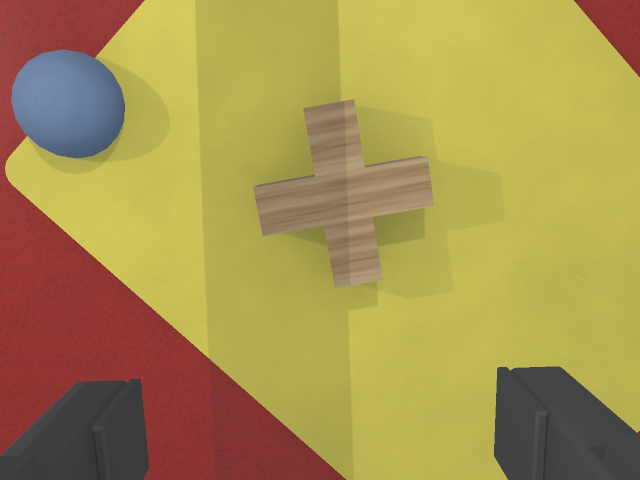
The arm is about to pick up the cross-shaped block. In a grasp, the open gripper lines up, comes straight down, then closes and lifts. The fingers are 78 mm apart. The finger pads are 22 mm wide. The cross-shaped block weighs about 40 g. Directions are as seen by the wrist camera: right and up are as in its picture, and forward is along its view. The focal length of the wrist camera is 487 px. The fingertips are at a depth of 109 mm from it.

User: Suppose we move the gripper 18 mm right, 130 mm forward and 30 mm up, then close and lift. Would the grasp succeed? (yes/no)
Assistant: yes

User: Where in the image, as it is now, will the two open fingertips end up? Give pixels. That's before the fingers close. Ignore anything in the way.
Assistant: (277, 261) and (436, 257)

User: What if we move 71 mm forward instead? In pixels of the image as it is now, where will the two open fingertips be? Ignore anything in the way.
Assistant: (214, 350) and (425, 344)

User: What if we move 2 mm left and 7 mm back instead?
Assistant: (122, 436) and (495, 423)

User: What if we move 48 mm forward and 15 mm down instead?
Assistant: (199, 413) and (441, 405)
